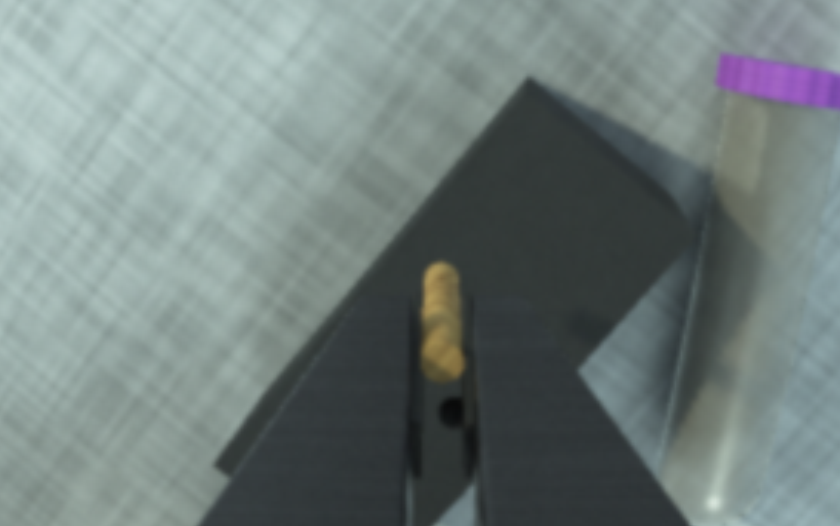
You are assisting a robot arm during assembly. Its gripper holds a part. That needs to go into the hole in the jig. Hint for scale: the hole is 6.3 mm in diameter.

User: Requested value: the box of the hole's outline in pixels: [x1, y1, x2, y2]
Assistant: [437, 396, 473, 429]
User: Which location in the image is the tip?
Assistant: (441, 279)
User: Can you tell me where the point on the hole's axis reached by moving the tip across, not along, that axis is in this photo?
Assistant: (447, 450)
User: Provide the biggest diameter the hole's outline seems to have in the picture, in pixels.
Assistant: 36
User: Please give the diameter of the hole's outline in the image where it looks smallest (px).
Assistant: 33
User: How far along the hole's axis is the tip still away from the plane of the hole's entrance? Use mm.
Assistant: 17.3 mm
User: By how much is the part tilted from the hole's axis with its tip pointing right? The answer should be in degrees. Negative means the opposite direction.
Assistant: -5
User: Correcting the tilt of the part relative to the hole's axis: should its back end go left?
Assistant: Yes
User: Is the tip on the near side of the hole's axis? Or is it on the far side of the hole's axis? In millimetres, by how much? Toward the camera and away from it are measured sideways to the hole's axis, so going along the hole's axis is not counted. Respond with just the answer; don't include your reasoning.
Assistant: 27.5 mm to the near side
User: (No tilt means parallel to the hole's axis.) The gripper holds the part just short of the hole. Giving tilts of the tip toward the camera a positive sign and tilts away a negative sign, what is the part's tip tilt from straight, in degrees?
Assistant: -2°
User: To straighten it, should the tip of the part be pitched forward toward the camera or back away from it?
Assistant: The tip should be pitched forward toward the camera.
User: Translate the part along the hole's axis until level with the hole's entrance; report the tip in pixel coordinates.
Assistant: (450, 254)
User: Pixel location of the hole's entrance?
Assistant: (455, 413)
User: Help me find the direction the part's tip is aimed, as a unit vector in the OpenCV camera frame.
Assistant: [-0.01, -0.11, 0.99]
